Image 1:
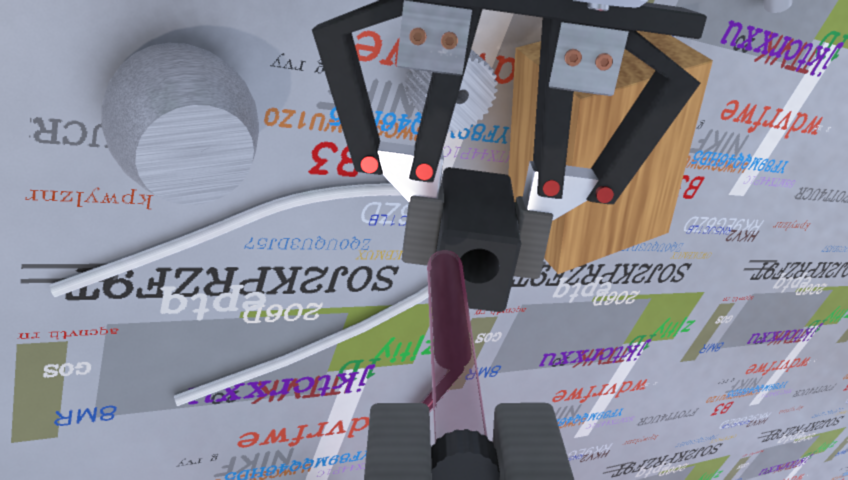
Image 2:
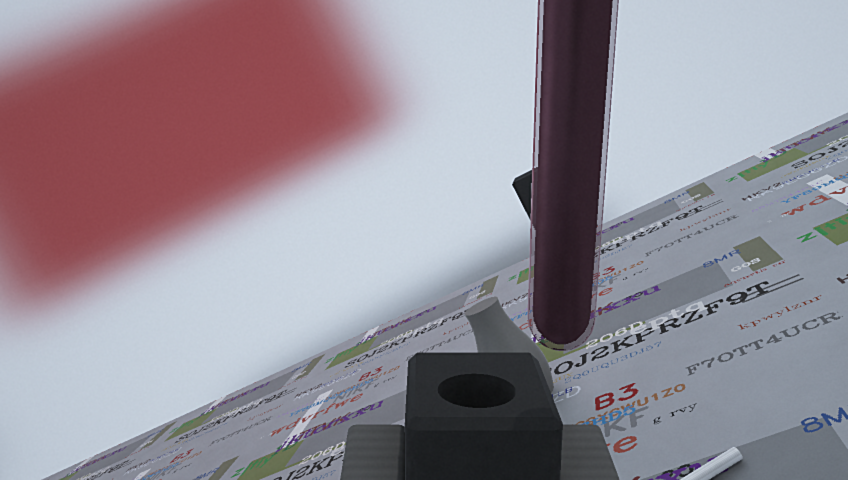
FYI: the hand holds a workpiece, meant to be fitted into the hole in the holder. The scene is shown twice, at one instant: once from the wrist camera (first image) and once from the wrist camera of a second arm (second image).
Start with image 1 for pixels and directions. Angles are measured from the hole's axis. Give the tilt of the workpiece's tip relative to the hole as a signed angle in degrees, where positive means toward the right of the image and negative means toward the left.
-3°

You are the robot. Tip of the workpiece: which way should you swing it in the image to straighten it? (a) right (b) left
a

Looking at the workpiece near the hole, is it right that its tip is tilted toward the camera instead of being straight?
No

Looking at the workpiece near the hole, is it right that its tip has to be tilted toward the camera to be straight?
Yes

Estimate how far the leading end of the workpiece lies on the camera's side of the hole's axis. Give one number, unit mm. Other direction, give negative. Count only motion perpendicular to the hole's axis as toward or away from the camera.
9

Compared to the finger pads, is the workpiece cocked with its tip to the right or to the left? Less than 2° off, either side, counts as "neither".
neither
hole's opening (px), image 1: (478, 266)
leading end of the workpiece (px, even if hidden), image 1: (444, 260)
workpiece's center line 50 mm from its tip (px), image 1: (454, 369)
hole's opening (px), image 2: (476, 389)
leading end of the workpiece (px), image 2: (559, 345)
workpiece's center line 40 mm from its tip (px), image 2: (575, 38)
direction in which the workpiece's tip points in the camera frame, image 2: [0.03, 0.93, 0.38]
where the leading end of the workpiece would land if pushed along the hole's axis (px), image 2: (556, 411)
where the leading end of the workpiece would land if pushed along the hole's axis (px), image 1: (444, 240)

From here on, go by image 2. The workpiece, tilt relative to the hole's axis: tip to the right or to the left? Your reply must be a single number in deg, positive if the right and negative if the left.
0
